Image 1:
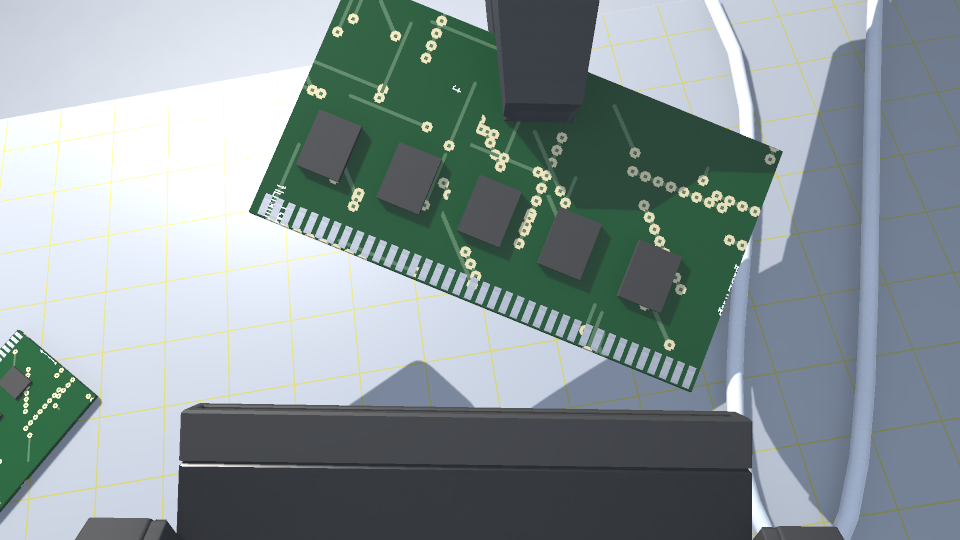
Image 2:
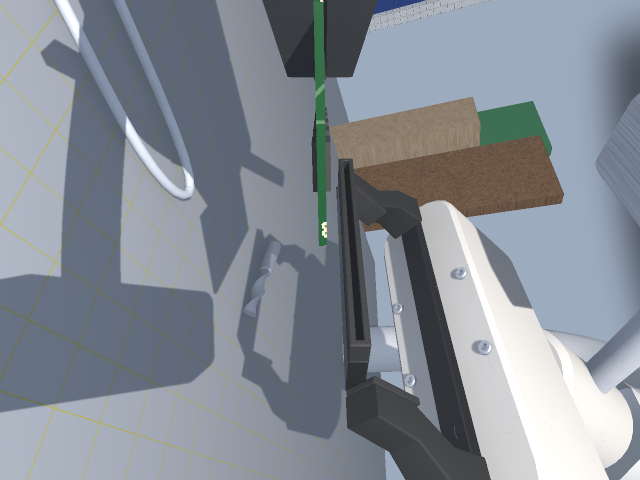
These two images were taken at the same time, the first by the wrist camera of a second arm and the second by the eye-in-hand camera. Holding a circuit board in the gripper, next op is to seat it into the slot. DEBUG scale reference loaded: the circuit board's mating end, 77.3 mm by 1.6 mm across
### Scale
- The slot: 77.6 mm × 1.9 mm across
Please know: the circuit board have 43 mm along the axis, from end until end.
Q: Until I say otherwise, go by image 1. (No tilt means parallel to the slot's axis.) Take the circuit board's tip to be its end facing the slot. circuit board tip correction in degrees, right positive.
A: 21.1
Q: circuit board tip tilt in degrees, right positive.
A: -21.1
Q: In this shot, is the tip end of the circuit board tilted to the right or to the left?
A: It's tilted to the left.
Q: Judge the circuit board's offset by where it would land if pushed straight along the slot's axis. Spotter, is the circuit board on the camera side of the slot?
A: No
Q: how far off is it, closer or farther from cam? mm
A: farther, 9.0 mm
